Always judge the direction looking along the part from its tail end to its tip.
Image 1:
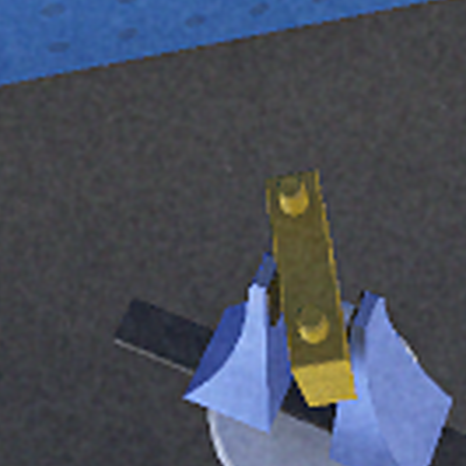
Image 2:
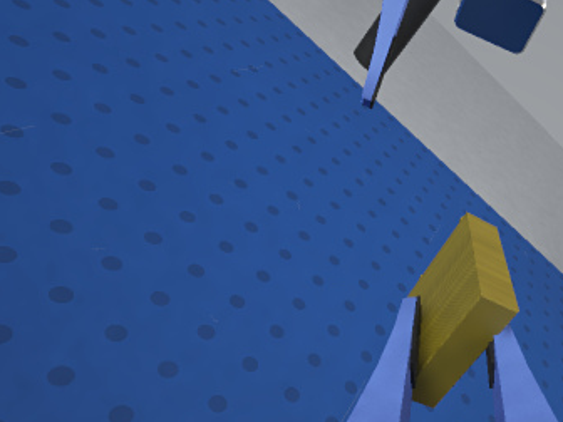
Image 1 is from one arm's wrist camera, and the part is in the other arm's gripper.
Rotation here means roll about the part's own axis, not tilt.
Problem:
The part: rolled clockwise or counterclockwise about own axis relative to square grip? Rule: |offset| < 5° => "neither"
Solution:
Clockwise
